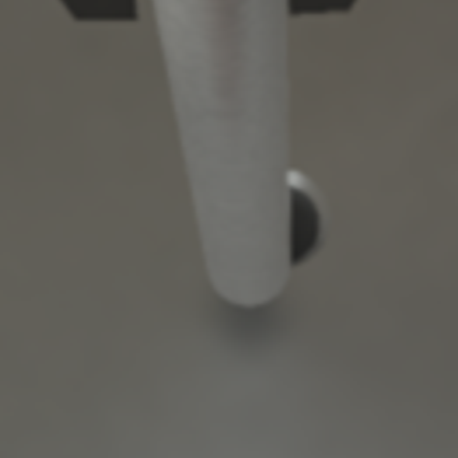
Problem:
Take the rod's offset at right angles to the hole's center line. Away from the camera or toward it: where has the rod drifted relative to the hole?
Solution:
Toward it
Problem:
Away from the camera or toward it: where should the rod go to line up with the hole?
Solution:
Away from it
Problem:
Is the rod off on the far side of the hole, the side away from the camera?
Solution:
No
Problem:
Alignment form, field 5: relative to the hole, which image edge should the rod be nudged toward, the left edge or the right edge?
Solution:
Right edge
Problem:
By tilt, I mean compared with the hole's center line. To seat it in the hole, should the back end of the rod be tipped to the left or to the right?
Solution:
right
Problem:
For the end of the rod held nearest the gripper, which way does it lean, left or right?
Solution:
left
